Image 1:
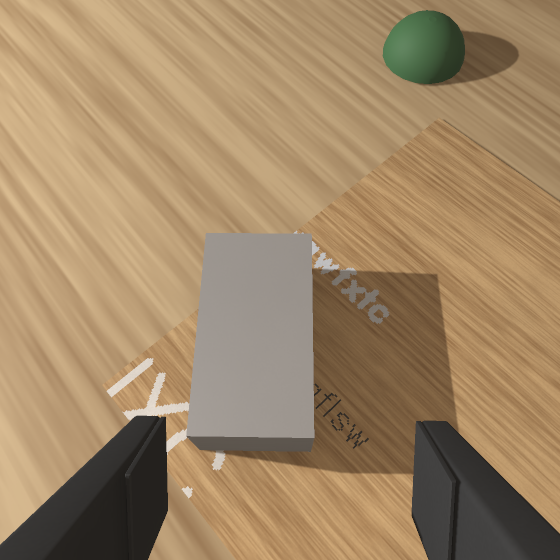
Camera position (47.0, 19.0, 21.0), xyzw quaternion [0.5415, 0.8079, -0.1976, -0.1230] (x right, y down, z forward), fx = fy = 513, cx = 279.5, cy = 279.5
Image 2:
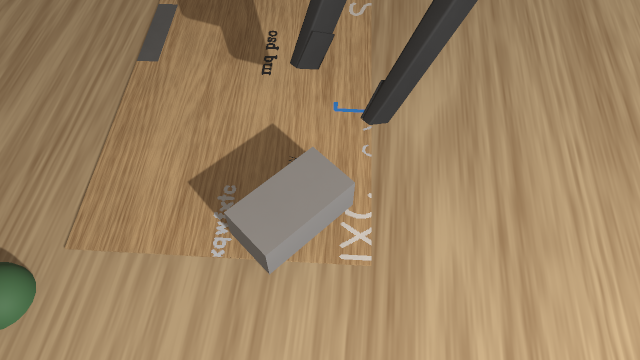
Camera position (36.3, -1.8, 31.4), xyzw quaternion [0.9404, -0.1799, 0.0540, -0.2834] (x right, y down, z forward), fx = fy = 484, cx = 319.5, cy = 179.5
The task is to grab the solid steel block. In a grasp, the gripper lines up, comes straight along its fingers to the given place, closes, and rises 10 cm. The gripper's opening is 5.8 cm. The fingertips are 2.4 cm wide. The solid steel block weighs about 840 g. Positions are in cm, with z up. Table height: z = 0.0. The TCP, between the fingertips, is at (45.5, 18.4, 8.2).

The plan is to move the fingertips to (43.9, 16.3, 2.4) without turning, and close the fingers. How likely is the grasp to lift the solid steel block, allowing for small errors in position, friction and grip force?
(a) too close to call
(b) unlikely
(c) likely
a

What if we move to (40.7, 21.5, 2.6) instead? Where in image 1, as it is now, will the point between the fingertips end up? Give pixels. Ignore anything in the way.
(421, 389)

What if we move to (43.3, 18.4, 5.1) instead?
(317, 407)

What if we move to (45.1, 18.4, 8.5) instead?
(296, 447)

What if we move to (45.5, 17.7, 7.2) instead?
(266, 461)

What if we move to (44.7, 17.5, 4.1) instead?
(273, 444)

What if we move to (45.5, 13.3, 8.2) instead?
(103, 385)

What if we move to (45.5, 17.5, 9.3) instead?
(253, 444)

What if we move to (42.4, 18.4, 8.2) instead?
(334, 349)
